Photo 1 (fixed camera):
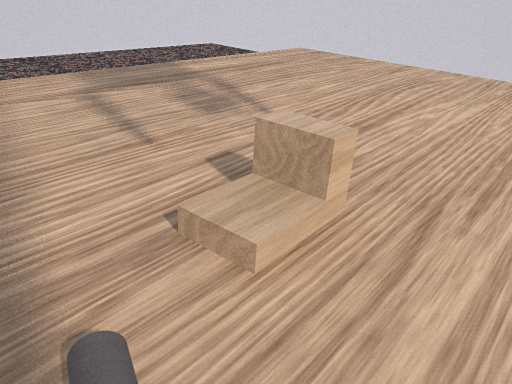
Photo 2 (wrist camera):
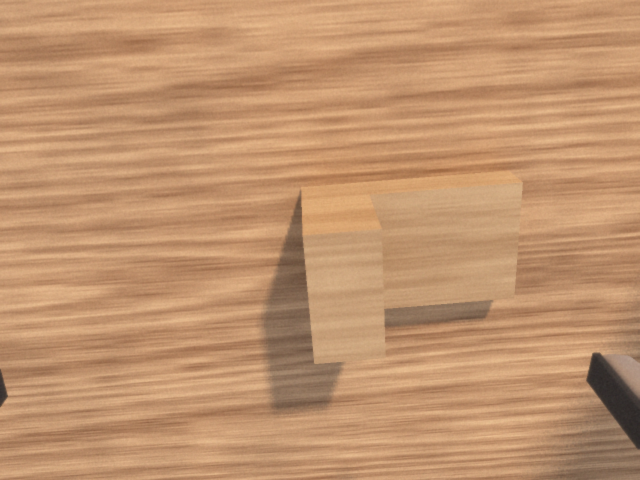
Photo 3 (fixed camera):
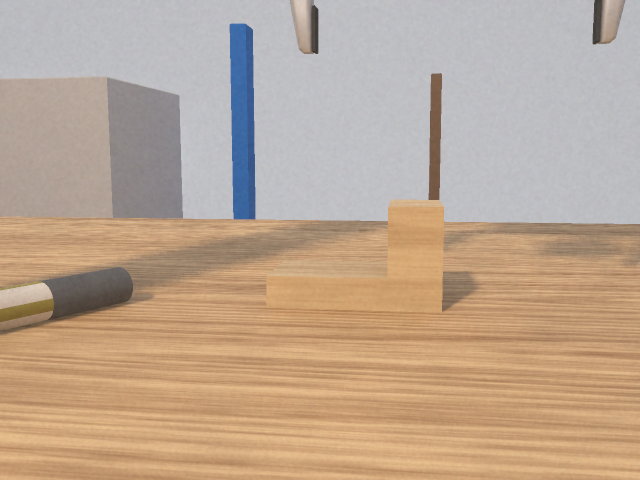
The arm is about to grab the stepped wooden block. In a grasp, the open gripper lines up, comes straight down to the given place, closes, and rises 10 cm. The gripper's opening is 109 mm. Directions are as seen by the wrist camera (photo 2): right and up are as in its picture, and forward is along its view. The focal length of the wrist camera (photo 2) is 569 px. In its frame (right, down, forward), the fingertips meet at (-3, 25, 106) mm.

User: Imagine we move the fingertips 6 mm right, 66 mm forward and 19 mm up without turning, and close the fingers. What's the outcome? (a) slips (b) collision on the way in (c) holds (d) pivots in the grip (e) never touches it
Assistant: c
